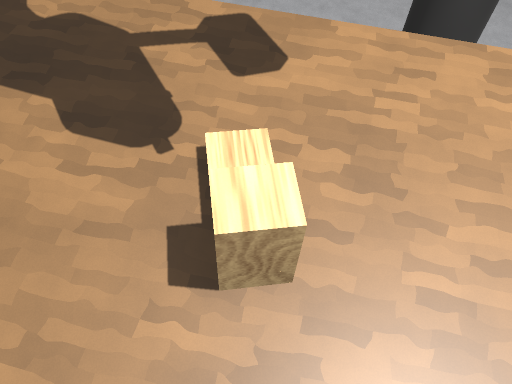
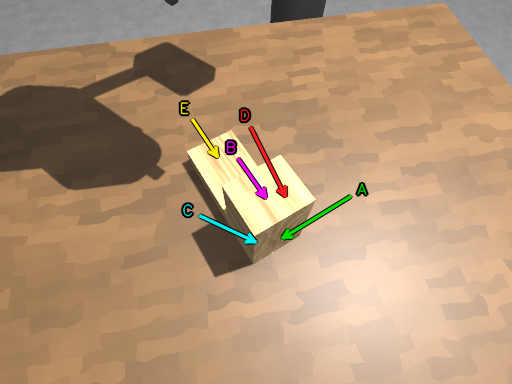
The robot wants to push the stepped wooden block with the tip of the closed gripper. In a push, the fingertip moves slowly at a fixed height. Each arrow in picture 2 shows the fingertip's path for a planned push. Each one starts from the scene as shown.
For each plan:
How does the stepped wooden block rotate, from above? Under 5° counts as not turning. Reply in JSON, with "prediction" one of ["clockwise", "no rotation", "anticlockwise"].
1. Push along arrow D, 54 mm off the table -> {"prediction": "clockwise"}
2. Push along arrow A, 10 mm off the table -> {"prediction": "clockwise"}
